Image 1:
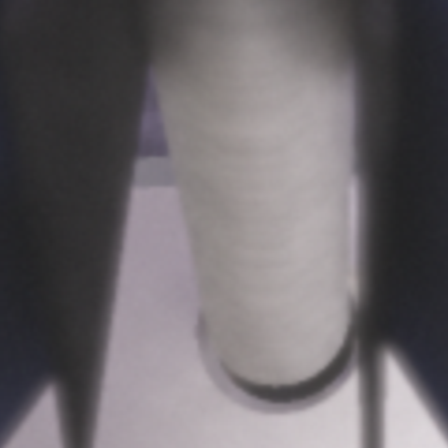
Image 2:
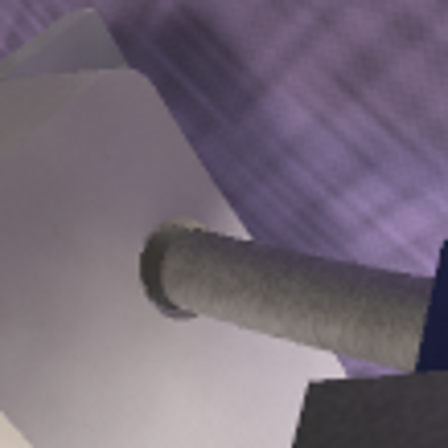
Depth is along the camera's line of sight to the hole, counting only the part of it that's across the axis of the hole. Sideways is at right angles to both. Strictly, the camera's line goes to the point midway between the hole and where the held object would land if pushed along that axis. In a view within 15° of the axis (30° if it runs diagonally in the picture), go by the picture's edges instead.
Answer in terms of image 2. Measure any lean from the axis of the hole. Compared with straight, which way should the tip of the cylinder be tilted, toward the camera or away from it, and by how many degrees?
Away from the camera, 6°
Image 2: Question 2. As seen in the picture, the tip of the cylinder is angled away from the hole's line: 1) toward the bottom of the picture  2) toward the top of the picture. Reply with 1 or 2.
2
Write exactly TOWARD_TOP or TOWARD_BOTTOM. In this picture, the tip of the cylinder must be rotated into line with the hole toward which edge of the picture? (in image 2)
TOWARD_BOTTOM
